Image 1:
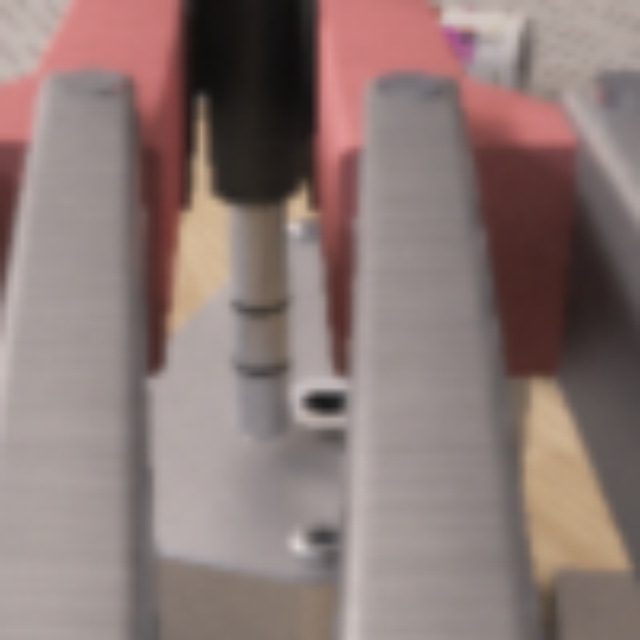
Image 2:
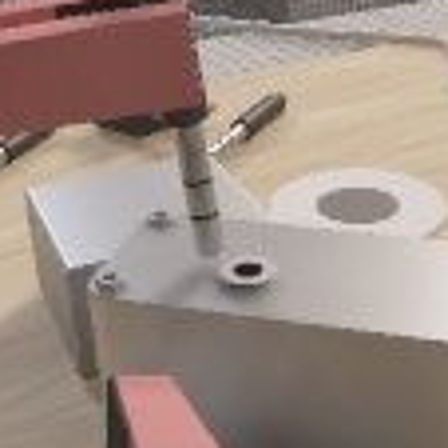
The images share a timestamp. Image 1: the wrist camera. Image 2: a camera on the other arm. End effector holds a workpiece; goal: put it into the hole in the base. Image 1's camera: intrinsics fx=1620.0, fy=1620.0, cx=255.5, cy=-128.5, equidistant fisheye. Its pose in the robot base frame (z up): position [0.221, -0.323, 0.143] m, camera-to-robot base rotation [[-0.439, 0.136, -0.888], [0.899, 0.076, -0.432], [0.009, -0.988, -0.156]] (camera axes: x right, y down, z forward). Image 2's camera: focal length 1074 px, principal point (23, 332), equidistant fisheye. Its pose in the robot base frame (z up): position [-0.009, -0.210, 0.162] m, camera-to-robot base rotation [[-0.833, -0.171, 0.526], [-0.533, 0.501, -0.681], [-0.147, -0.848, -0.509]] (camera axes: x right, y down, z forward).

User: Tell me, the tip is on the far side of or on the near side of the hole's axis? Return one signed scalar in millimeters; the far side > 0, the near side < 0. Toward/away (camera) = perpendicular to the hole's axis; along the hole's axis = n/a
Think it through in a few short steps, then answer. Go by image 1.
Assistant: Image 1: tip at (264, 429), hole at (329, 402)
Image 2: tip at (211, 253), hole at (248, 270)
Let g be the gap along the axis, d the offset away from image 1's camera, and s the offset to the right in image 1
s ≈ -7.2 mm
In image 1 it looks -3.2 mm out along the axis: 0.89 g + 0.46 d + 0.01 s = -3.2
In image 2 it looks -7.5 mm across the axis (right is positive): 1.0 d + 0.01 s = -7.5
Solving: g = 0.3 mm, d = -7.4 mm
So: -7.4
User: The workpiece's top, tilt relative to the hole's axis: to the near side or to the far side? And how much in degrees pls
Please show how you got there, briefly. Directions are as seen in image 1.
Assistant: Tip at (264, 429)
30 mm back along its center line: (256, 186)
If it were straight, that would be at (267, 174)
The difference has a component of 10.3 px to the near side
At about 3.32 px/mm, that's 10.3 / 3.32 = 3.1 mm
Its top leans asin(3.1 / 30) = 6° that way, so its tip points to the far side
So: Near side, 6°
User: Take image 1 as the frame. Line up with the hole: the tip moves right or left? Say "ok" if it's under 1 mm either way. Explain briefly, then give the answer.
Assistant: Tip at (264, 429), hole at (329, 402)
Gap along the axis ≈ 0.4 mm
Pushed straight in, it lands at (264, 432)
Its miss has a component of 65.0 px left
Scale that way ≈ 9.0 px/mm
Offset = 65.0 / 9.0 = 7.2 mm
So: Right
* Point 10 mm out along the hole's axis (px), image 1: (332, 324)
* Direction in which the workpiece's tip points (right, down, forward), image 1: [0.03, 0.97, 0.26]
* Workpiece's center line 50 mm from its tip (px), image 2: (165, 21)
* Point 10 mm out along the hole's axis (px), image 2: (245, 225)
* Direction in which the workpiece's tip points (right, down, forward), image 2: [0.24, 0.86, 0.46]
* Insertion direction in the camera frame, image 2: [0.15, 0.85, 0.51]
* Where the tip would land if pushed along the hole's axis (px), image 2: (211, 255)
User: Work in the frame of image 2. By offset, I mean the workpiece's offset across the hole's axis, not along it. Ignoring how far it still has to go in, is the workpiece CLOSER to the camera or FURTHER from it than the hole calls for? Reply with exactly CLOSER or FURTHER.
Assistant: FURTHER
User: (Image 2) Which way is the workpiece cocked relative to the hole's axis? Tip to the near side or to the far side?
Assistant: Near side
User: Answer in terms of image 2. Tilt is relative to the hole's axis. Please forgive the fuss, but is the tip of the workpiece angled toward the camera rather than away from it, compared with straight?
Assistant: Yes
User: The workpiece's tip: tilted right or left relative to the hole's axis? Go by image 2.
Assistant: Right
